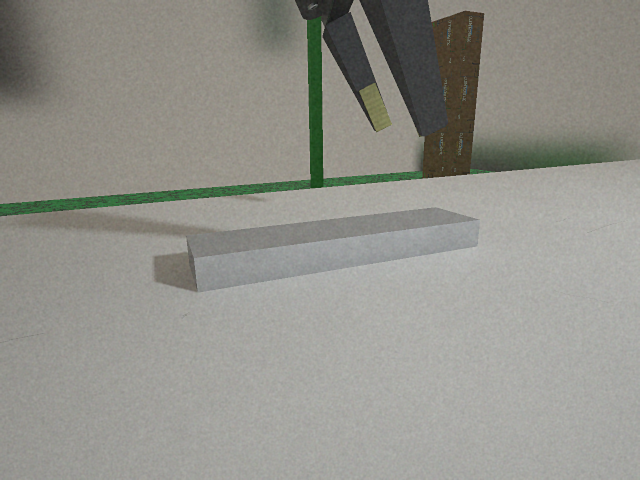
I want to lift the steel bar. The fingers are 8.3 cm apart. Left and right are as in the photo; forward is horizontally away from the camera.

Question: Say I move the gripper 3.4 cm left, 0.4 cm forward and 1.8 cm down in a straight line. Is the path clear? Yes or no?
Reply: Yes
